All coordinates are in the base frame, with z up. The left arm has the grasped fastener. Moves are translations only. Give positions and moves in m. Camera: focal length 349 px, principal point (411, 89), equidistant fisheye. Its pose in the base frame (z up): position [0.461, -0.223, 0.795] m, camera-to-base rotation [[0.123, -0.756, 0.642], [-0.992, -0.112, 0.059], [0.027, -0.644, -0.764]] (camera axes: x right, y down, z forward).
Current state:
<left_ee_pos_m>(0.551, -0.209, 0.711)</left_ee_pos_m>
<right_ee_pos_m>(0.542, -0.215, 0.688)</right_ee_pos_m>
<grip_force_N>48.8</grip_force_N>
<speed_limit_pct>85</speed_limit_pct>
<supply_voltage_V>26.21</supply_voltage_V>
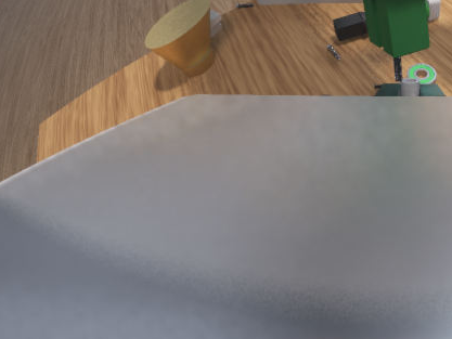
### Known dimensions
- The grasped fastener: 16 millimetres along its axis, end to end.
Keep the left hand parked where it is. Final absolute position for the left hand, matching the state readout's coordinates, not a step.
(0.551, -0.209, 0.711)
